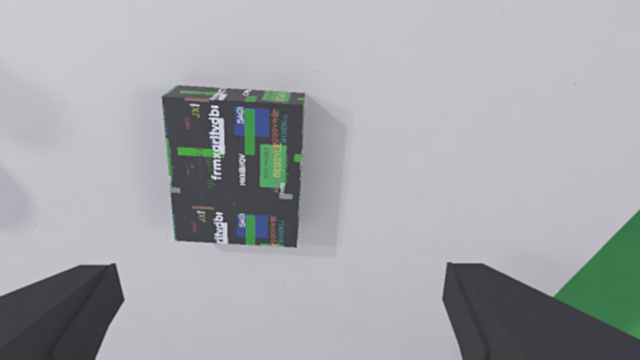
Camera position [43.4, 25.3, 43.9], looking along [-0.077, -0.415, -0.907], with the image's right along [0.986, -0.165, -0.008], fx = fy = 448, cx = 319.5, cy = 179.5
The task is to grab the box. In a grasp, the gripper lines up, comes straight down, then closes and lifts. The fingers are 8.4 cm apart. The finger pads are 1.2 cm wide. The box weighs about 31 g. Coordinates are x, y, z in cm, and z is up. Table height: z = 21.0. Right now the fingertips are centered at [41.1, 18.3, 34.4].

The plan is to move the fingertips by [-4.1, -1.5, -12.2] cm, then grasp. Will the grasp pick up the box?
Yes.

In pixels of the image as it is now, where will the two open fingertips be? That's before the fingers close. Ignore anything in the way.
[151, 168] and [310, 168]

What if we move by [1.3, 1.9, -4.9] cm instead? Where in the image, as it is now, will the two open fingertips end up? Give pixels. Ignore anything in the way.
[197, 141] and [445, 140]
